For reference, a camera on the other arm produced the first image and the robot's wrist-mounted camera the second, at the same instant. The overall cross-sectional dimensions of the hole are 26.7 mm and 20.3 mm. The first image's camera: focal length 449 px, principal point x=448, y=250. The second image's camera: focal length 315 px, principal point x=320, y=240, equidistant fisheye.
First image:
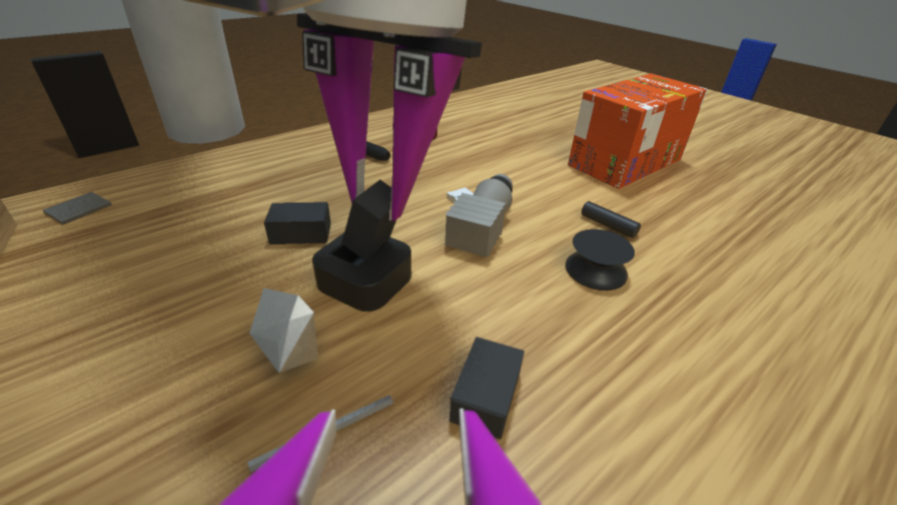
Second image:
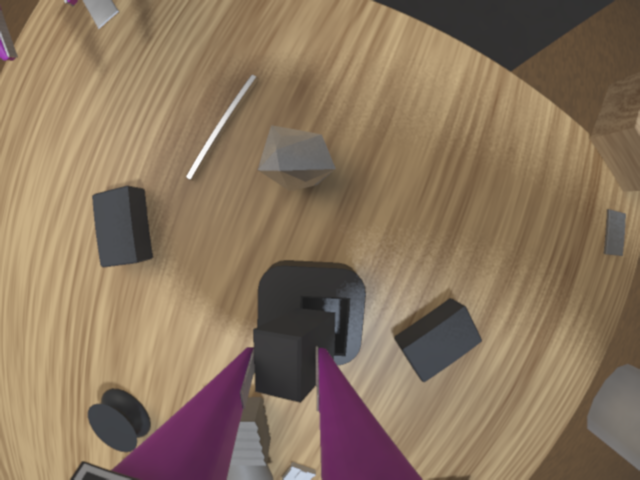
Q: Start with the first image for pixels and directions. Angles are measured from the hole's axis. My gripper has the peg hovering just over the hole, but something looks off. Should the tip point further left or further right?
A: Further right.

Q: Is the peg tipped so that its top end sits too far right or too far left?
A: right

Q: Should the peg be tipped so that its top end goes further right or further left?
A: left

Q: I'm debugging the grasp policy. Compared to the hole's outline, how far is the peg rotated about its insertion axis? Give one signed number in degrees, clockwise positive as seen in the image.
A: -2°

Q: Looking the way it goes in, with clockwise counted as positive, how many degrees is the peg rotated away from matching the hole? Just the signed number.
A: -2

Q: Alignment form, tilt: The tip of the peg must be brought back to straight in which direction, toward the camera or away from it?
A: The tip must be brought back 17° toward the camera.

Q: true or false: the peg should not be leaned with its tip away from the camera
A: true

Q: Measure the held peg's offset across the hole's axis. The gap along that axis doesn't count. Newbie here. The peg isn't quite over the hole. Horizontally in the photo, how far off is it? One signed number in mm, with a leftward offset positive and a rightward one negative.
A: -4.6 mm

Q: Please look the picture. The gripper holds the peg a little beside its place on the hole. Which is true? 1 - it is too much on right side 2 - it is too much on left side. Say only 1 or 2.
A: 1

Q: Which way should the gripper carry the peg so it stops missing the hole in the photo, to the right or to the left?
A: It should carry it to the left.
